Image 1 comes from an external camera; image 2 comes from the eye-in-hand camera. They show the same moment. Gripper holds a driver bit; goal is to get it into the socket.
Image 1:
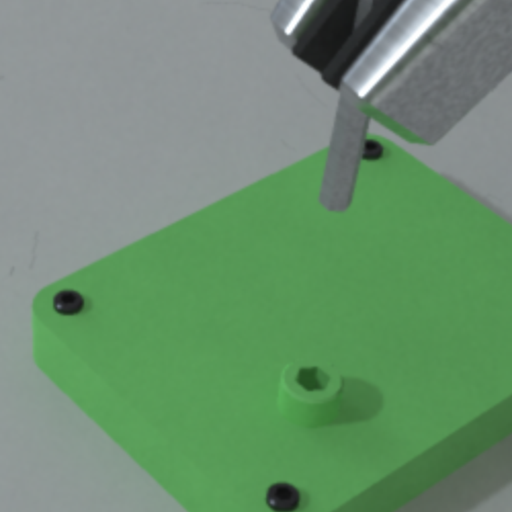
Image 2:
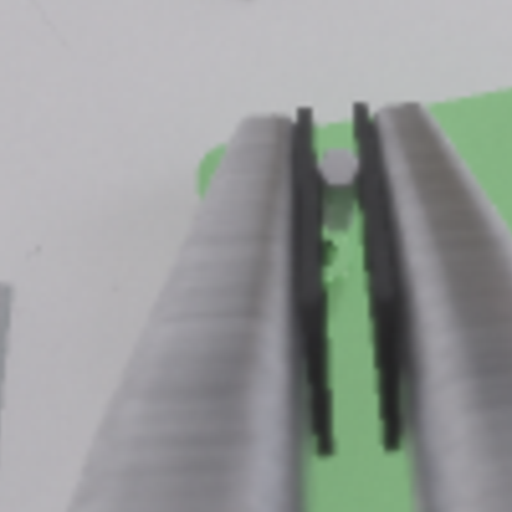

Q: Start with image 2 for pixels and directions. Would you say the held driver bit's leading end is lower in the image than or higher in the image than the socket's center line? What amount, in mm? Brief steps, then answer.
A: Tip at (337, 218), socket at (320, 252)
Gap along the axis ≈ 29.5 mm
Pushed straight in, it lands at (339, 261)
Its miss has a component of 8.6 px toward the bottom of the picture
Scale that way ≈ 6.7 px/mm
Offset = 8.6 / 6.7 = 1.3 mm
So: Lower, 1.3 mm
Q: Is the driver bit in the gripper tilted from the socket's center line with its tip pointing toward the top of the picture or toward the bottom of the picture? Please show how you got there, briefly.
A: Tip at (337, 218)
30 mm back along its center line: (338, 175)
If it were straight, that would be at (334, 155)
The difference has a component of 20.2 px toward the bottom of the picture
At about 9.58 px/mm, that's 20.2 / 9.58 = 2.1 mm
Its back end leans asin(2.1 / 30) = 4° that way, so its tip points toward the top of the picture
So: Up
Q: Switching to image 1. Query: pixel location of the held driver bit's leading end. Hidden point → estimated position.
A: (334, 203)
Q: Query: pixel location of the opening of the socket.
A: (312, 378)
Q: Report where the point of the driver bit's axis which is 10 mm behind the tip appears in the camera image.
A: (347, 140)
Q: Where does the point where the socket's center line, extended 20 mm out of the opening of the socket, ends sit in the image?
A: (329, 273)
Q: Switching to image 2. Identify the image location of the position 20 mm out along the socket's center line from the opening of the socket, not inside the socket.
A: (316, 224)
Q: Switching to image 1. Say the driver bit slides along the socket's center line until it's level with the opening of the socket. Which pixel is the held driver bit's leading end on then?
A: (309, 363)
